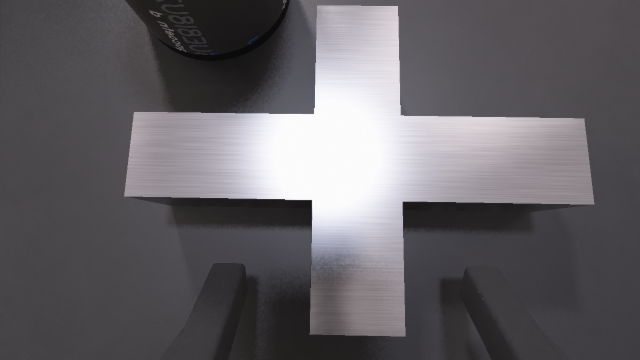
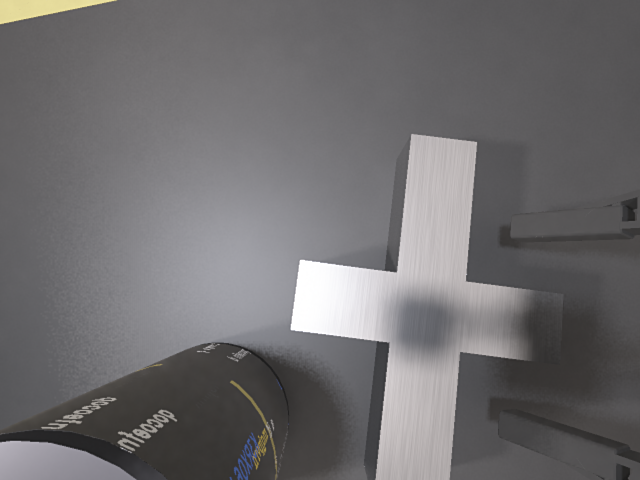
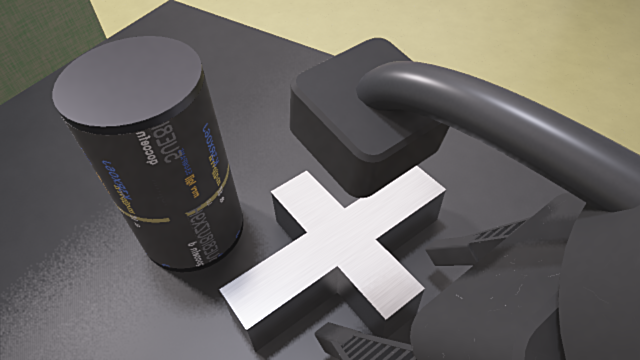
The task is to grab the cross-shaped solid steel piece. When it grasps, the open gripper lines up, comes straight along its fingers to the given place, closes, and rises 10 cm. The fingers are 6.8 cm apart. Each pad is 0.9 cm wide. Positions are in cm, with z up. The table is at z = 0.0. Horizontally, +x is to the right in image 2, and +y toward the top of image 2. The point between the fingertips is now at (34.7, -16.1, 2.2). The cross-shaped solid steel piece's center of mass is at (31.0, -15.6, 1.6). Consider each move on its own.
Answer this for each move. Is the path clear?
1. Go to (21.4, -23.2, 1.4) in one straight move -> No.
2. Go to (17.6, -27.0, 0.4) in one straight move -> No.
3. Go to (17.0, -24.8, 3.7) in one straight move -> No.
